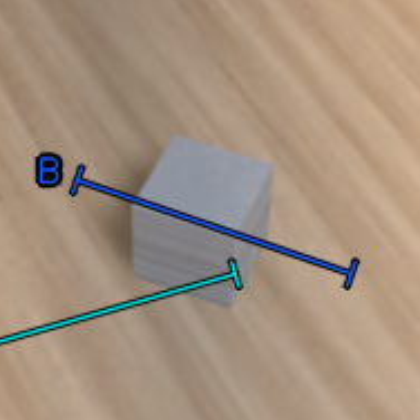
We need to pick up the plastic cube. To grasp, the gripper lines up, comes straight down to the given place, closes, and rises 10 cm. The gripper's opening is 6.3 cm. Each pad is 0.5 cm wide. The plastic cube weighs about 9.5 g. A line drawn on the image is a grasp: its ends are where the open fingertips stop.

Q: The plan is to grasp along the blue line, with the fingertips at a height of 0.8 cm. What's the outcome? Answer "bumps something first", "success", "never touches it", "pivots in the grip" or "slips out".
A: success
